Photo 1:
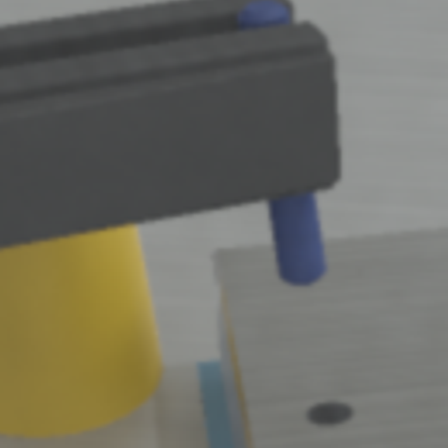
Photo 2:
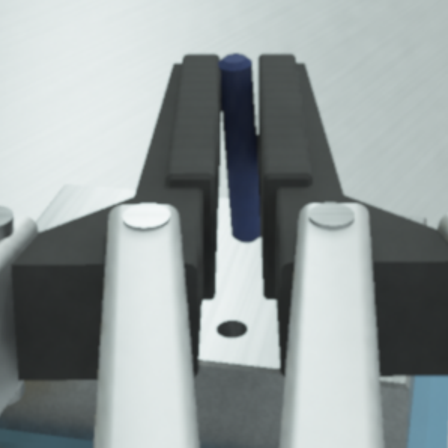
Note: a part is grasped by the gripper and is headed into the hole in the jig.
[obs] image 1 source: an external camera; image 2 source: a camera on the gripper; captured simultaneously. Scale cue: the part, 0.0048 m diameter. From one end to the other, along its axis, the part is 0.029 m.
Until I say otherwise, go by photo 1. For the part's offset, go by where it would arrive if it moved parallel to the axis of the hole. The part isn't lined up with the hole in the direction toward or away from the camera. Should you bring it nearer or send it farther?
Farther
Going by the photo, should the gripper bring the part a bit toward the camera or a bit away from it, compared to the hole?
A bit away from the camera, 3 mm.
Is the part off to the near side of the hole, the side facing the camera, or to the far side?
near
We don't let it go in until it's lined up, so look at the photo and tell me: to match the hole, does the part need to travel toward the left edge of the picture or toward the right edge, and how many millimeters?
Toward the right edge, 2 mm
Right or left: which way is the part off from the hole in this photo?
It's off to the left.
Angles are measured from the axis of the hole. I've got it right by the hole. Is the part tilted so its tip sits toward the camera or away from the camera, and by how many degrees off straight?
Tip toward the camera, 2°
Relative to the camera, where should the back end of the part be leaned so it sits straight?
Toward the camera
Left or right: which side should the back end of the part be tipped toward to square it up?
Right
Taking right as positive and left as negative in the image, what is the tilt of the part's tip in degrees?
5°
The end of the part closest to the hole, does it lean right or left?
It leans right.
